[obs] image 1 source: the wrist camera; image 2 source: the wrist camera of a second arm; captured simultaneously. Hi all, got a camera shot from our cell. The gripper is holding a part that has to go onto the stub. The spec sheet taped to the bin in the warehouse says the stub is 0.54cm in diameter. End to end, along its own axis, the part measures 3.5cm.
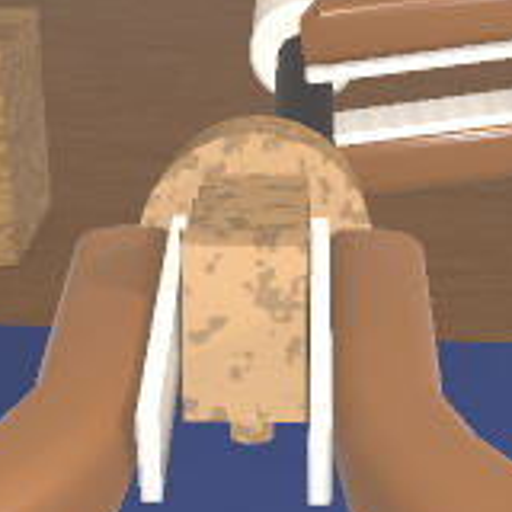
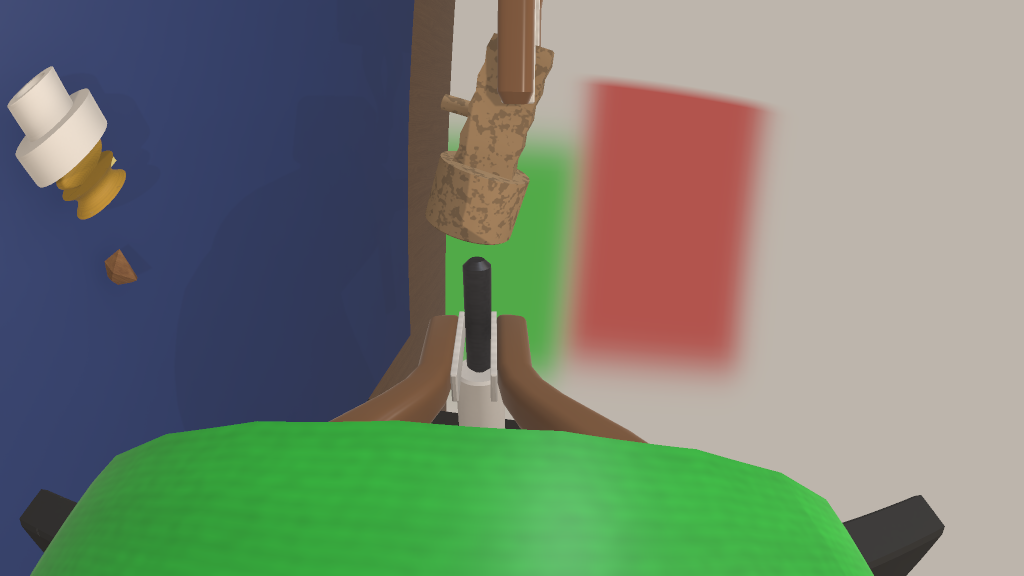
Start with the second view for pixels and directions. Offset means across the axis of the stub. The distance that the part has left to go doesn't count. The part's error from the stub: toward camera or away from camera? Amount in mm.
Away from camera, 3.8 mm.

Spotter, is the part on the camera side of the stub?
No
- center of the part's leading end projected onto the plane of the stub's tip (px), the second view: (468, 252)
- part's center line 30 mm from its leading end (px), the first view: (247, 311)
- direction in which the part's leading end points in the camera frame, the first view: [-0.02, -0.11, 0.99]
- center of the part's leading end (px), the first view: (259, 221)
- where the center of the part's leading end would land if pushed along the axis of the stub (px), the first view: (261, 189)
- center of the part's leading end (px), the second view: (467, 224)
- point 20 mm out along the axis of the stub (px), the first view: (300, 287)
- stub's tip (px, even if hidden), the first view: (302, 164)

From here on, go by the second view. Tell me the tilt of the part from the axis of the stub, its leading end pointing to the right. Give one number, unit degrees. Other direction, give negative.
-16.7

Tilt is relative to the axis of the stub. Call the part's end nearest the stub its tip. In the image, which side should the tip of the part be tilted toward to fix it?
Right

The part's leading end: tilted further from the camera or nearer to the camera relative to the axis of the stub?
further

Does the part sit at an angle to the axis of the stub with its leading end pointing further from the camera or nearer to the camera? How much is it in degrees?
further, 4.4°
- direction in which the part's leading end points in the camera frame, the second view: [-0.30, 0.84, 0.45]
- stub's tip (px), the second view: (476, 259)
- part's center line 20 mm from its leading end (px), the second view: (498, 124)
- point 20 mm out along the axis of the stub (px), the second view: (474, 153)
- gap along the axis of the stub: 5.7 mm
